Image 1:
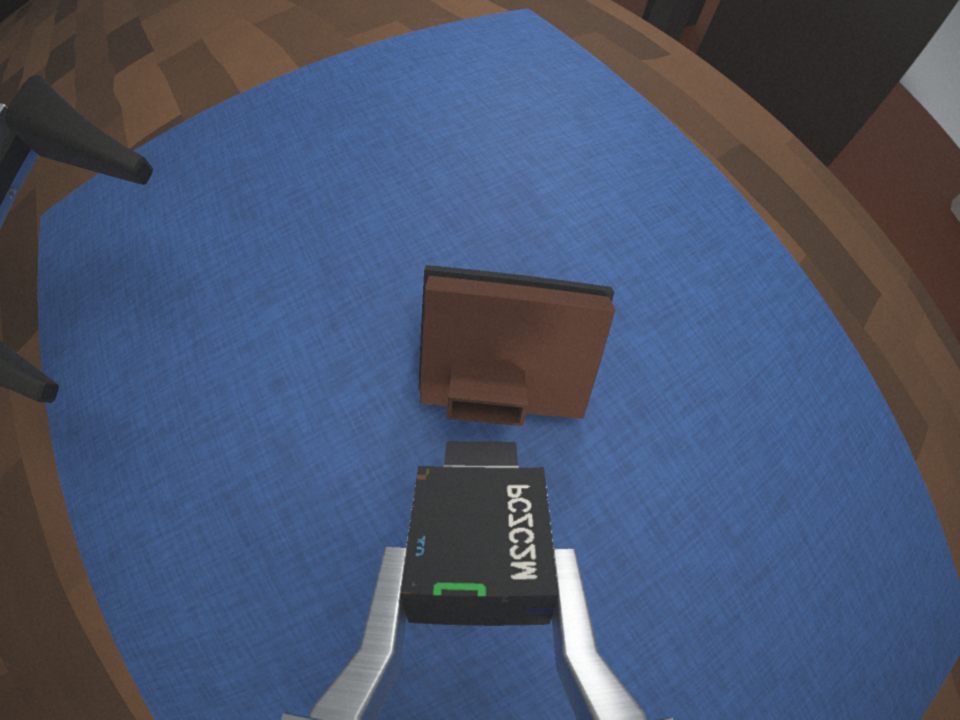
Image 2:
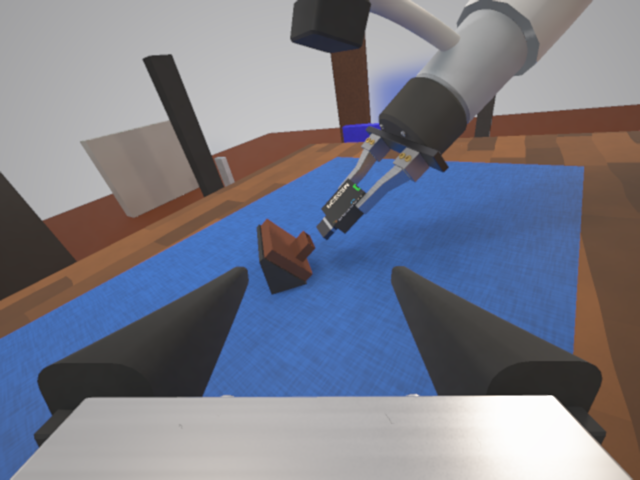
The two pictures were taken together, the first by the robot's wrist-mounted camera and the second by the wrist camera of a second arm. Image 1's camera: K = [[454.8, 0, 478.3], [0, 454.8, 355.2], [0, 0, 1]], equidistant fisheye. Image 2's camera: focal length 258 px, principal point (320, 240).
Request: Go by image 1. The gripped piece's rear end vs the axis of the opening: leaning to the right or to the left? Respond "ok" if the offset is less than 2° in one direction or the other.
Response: ok
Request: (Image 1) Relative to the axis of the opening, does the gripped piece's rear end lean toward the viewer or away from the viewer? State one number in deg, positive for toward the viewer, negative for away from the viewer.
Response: 0
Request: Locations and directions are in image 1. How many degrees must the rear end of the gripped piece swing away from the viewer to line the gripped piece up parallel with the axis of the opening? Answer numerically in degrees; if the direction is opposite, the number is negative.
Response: 0
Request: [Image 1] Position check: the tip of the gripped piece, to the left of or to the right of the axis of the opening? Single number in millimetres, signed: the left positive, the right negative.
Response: 1.5
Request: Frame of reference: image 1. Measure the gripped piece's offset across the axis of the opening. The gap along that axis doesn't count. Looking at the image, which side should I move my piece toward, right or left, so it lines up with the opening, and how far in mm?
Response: Right, 1.5 mm
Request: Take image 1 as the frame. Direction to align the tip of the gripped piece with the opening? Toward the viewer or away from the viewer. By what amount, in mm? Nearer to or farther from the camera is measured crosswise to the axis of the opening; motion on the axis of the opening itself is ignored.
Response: toward, 5.2 mm
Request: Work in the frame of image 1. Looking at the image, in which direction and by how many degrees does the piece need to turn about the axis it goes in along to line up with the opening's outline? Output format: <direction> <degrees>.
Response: clockwise 6
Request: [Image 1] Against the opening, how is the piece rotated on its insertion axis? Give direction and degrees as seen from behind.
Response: Anticlockwise 6°
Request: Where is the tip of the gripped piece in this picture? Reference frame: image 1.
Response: (481, 447)
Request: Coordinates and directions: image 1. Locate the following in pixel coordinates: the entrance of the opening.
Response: (486, 412)
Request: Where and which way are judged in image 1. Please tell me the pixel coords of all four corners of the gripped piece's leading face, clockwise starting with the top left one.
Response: (448, 441), (514, 441), (513, 454), (448, 453)
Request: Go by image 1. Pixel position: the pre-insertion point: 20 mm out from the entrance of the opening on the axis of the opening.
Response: (485, 453)
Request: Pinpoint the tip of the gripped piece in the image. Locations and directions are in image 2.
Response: (321, 233)
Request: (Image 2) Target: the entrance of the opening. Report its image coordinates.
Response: (309, 238)
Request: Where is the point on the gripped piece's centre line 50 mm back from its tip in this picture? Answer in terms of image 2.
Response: (355, 195)
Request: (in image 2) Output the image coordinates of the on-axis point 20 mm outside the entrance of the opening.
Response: (322, 224)
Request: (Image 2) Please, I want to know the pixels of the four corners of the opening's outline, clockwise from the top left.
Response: (304, 231), (309, 235), (314, 246), (309, 242)
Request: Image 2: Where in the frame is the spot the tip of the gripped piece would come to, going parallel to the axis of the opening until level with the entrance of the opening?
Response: (313, 242)
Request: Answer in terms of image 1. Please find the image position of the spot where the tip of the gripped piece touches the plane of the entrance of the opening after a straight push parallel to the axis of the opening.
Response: (482, 423)
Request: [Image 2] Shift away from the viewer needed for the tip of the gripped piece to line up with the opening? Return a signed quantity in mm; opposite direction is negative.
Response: -1.7
